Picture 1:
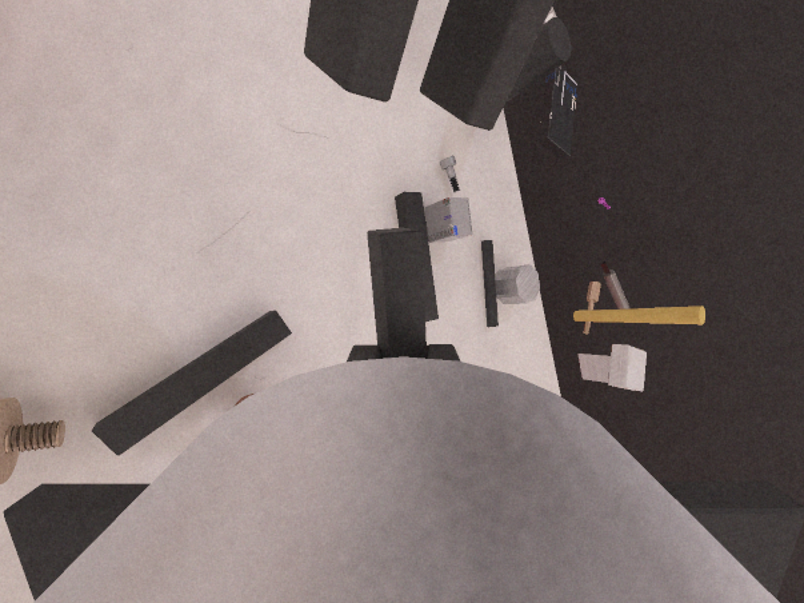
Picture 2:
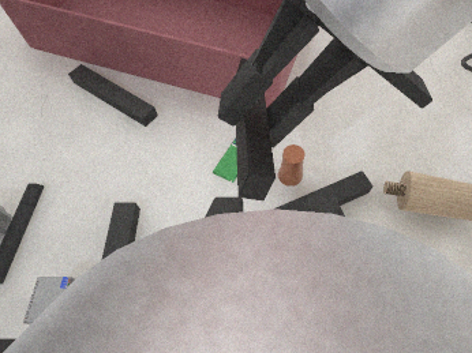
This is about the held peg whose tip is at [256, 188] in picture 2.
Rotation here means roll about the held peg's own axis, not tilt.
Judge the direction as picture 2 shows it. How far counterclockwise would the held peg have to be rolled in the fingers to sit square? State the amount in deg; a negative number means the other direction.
-18
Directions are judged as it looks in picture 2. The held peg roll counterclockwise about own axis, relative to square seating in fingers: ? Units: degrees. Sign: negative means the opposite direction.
18
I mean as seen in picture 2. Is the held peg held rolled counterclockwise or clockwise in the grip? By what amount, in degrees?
18° counterclockwise
